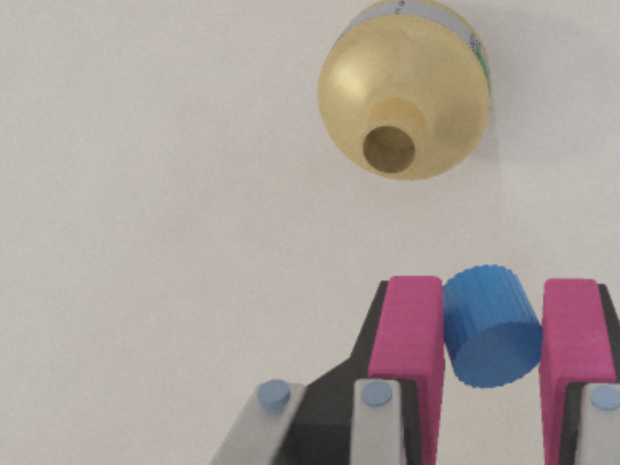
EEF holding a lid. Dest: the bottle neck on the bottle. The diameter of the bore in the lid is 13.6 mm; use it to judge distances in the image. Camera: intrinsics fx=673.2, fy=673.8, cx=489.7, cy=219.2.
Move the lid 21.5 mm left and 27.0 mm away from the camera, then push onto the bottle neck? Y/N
No. That move goes the wrong way. Tilt the lid's tail end 18 degrees left and 4 degrees towards the camera, pivoting on its leading end. Move the lid 21.5 mm left and 27.0 mm towards the camera. Then guide it straight on.
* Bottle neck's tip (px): [389, 150]
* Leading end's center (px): [478, 298]
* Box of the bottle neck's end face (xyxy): [356, 120, 421, 178]
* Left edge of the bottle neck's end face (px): [356, 145]
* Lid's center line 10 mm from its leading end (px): [492, 334]
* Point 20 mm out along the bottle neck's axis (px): [371, 205]
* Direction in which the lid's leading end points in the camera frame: [-0.29, -0.61, 0.74]
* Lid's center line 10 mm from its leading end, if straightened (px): [476, 331]
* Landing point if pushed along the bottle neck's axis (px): [479, 279]
